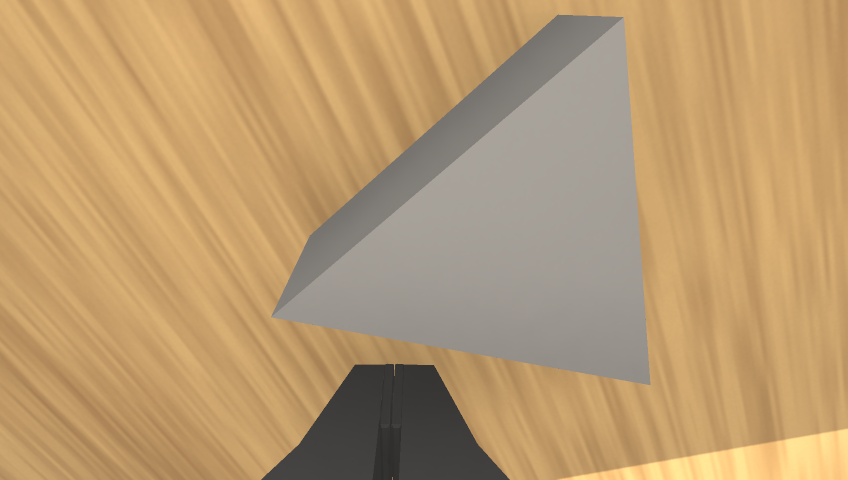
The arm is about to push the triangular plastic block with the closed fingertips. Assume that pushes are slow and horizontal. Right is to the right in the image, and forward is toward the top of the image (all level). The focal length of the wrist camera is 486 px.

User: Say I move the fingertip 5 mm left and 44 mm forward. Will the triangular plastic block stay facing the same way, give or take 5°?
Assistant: No

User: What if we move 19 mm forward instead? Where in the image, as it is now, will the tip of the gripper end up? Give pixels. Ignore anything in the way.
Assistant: [392, 324]
